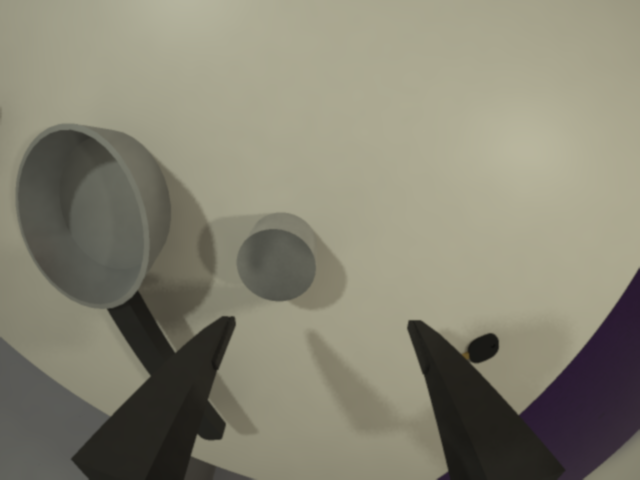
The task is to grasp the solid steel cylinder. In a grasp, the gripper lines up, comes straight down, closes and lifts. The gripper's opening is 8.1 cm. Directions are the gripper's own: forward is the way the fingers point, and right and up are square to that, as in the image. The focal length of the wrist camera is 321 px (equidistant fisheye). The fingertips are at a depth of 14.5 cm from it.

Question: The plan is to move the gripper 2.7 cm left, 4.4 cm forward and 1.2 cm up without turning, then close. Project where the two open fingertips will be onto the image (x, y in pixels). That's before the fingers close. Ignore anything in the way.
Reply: (208, 257) and (346, 260)

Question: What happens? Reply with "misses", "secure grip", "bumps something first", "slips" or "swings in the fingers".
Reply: secure grip
